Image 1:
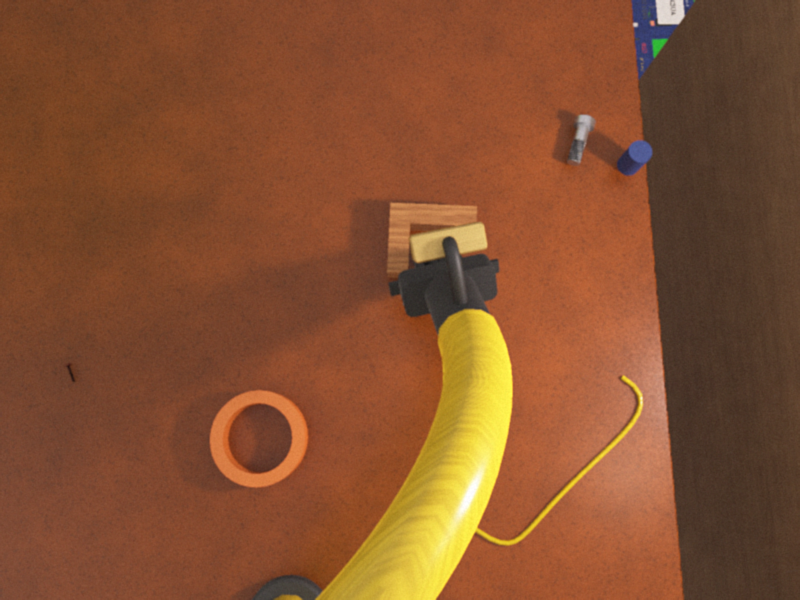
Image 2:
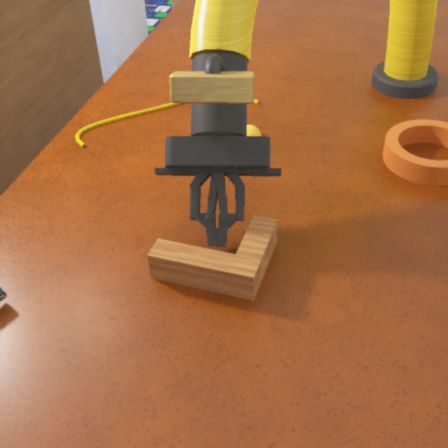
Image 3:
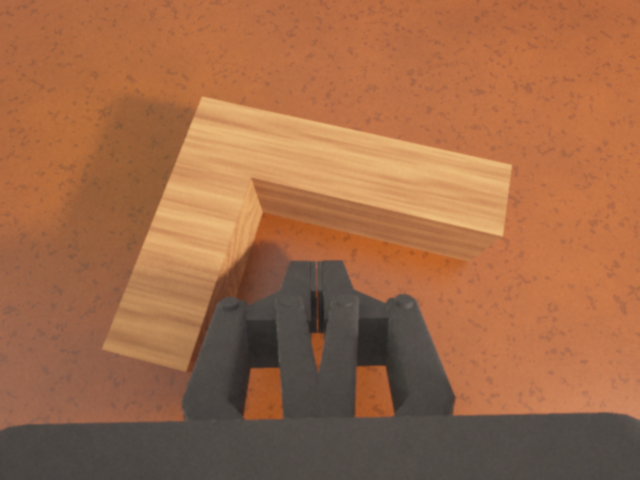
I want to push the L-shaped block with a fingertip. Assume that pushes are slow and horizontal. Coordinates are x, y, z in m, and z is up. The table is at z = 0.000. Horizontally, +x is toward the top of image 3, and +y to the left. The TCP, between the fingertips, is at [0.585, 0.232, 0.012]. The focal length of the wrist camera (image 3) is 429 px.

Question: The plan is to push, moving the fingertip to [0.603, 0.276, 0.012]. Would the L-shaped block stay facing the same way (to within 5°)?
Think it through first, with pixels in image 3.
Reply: The push goes from [316, 281] to [184, 229].
In image 3, it goes mostly left.
The center of mass is at [290, 213].
The push's line passes below the center of mass.
Pushing left, below the center of mass, turns it clockwise.
Answer: No.
